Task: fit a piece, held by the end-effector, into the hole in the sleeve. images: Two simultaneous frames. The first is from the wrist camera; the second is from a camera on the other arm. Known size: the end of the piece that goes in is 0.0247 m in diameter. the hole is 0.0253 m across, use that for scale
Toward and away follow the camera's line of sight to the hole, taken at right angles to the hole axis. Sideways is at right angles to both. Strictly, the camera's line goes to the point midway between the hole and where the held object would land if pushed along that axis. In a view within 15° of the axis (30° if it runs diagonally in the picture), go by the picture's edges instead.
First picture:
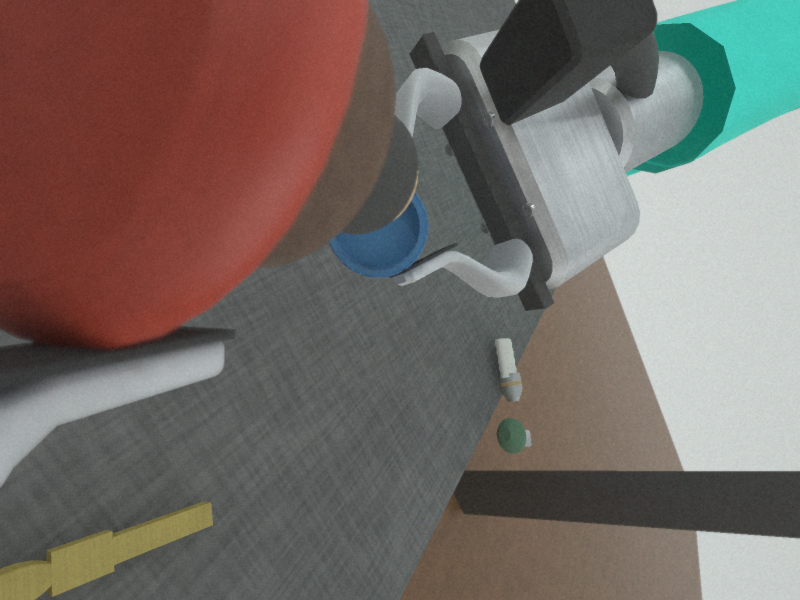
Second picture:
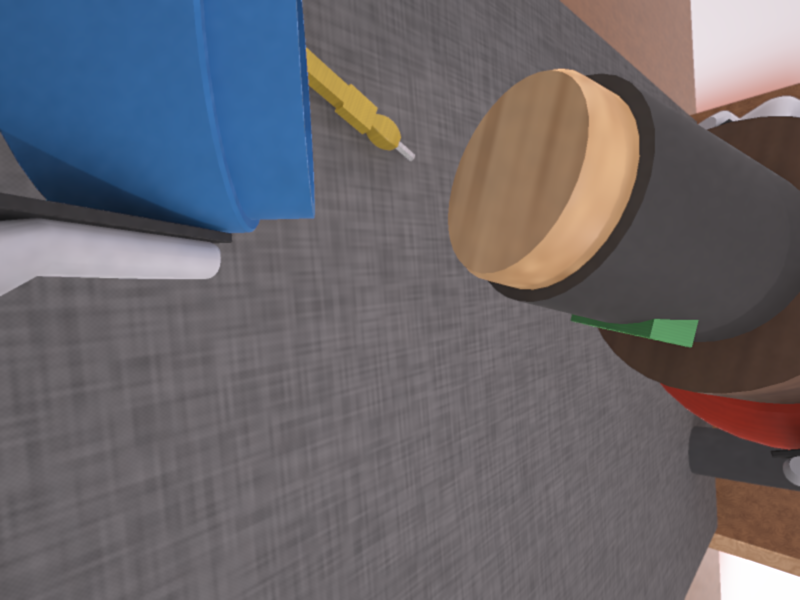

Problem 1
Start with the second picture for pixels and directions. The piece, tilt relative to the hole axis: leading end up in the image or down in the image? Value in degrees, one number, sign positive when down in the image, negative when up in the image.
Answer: -19
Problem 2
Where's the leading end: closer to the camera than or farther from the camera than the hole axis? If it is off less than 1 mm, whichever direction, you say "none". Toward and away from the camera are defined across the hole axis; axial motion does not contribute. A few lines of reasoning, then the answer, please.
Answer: Leading end at (504, 175), hole at (306, 96)
Gap along the axis ≈ 22.3 mm
Pushed straight in, it lands at (309, 177)
Its miss has a component of 2.2 px closer to the camera
Scale that way ≈ 0.28 px/mm
Offset = 2.2 / 0.28 = 7.9 mm
So: closer
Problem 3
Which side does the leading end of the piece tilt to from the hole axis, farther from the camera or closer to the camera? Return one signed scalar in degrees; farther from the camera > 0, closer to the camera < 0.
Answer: -11
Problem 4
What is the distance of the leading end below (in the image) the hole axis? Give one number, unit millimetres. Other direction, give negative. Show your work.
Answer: Leading end at (504, 175), hole at (306, 96)
Gap along the axis ≈ 22.3 mm
Pushed straight in, it lands at (309, 177)
Its miss has a component of 81.5 px down in the image
Scale that way ≈ 9.48 px/mm
Offset = 81.5 / 9.48 = 8.6 mm
So: 8.6
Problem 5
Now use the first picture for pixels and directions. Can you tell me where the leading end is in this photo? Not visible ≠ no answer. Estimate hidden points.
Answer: (369, 176)
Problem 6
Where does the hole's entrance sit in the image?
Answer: (376, 227)
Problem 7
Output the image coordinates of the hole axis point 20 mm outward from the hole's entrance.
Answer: (373, 227)
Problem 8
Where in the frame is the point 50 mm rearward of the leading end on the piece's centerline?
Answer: (201, 89)
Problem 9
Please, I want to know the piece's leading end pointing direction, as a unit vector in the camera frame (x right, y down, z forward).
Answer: [0.34, -0.07, 0.94]
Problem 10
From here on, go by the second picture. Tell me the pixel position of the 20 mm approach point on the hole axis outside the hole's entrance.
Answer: (468, 99)
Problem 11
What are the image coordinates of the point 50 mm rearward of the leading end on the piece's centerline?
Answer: (734, 268)
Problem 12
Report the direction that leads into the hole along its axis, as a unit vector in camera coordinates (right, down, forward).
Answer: [-0.99, 0.06, -0.16]
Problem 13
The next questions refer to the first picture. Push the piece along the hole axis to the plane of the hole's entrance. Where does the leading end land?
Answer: (373, 185)
